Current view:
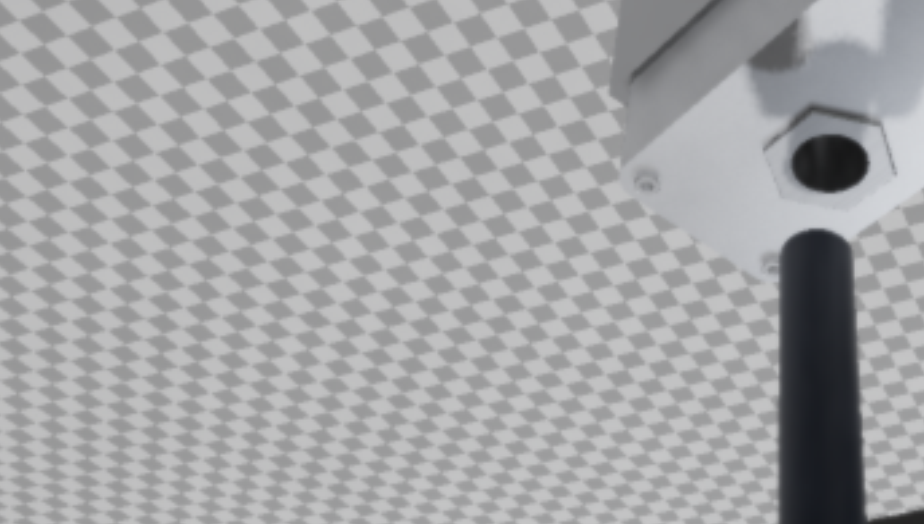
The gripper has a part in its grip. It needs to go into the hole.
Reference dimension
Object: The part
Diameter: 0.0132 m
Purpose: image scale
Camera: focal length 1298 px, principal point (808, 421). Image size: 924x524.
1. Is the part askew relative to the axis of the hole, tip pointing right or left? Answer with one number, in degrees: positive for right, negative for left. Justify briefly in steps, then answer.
Tip at (816, 257)
50 mm back along its center line: (821, 469)
If it were straight, that would be at (818, 492)
The difference has a component of 3.3 px right
At about 6.49 px/mm, that's 3.3 / 6.49 = 0.5 mm
Its tail end leans asin(0.5 / 50) = 1° that way, so its tip points left
Final answer: -1
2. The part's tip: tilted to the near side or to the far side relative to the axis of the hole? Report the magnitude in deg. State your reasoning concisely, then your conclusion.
If it were straight, the part would be seen about 47° from end-on
It's seen about 40° from end-on
Its tail end leans 47 - 40 = 7° to the near side, so its tip points to the far side
Final answer: far side, 7°
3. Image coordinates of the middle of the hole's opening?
(830, 164)
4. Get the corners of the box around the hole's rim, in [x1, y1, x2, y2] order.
[791, 134, 869, 193]
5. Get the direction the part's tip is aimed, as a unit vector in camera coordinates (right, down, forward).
[-0.01, -0.73, 0.68]
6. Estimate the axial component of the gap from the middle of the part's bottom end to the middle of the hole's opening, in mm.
20.8 mm
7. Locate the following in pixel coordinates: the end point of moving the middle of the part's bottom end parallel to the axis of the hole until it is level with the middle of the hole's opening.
(815, 176)
